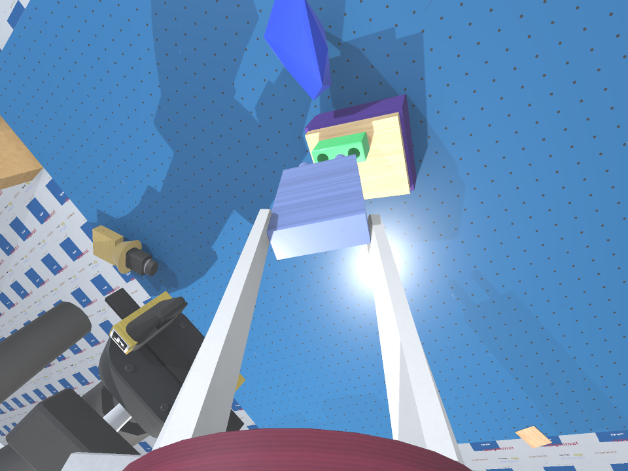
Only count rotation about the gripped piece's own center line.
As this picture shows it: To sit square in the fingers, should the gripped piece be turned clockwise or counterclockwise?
Clockwise
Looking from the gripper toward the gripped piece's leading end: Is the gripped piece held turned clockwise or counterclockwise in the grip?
Counterclockwise
